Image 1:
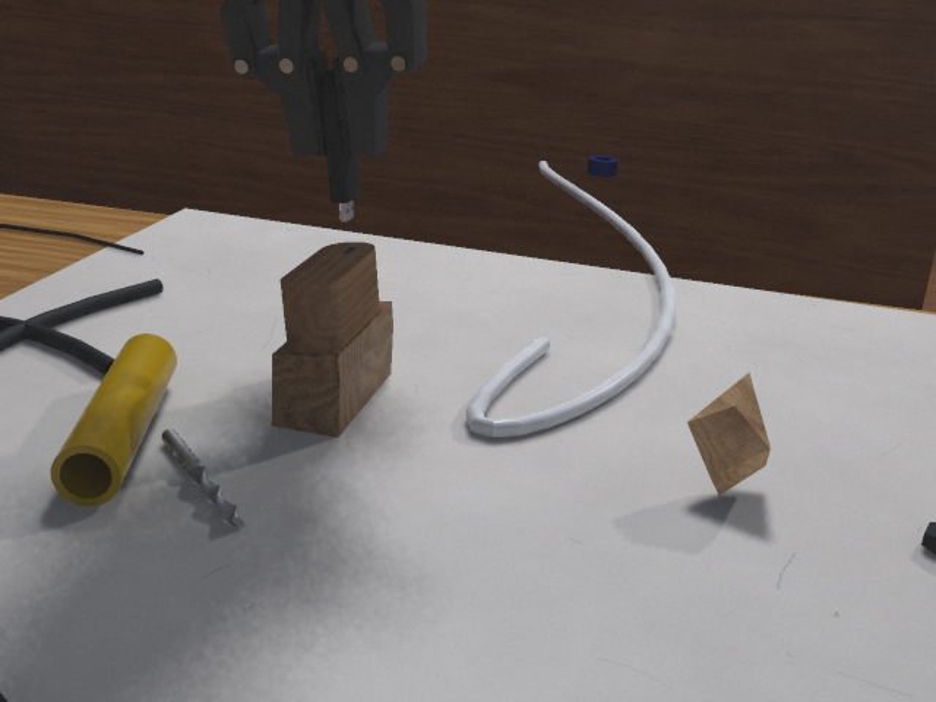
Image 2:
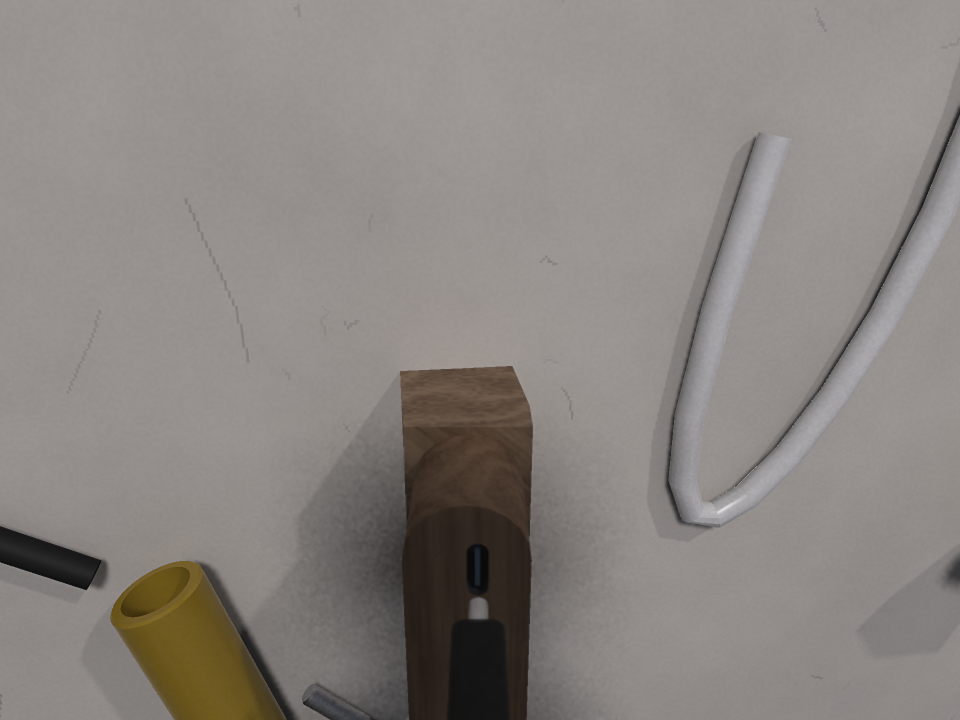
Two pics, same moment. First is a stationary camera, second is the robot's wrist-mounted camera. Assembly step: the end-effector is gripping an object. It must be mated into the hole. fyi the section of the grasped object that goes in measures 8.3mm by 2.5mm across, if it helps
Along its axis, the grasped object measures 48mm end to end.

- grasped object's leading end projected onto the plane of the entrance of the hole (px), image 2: (478, 571)
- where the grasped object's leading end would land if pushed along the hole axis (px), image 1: (350, 250)
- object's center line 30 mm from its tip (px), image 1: (339, 128)
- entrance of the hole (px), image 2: (477, 570)
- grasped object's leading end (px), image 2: (478, 621)
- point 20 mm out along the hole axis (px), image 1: (344, 191)

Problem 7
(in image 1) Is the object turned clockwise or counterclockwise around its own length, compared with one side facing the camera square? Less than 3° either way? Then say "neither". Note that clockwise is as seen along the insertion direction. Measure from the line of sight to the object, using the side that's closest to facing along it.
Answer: clockwise
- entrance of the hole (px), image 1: (350, 250)

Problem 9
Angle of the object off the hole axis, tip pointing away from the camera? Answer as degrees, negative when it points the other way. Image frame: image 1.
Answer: 0

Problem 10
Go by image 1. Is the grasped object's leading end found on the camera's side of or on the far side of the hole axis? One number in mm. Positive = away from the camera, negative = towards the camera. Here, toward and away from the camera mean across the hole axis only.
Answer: -0.2

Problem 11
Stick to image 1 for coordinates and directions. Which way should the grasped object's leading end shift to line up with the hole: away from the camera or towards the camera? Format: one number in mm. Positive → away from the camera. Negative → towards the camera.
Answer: 0.2
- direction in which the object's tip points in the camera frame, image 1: [0.05, 0.94, 0.35]
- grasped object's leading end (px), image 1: (347, 219)
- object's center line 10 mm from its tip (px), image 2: (478, 680)
